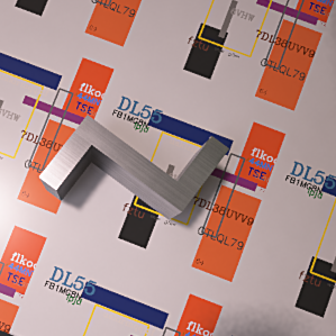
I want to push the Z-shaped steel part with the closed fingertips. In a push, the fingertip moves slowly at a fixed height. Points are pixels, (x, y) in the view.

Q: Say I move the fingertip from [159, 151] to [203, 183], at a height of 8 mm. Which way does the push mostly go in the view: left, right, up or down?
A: right

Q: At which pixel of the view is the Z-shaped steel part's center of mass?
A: [130, 170]

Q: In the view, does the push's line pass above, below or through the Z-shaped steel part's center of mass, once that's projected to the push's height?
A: Above it

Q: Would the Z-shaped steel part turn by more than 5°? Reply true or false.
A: true
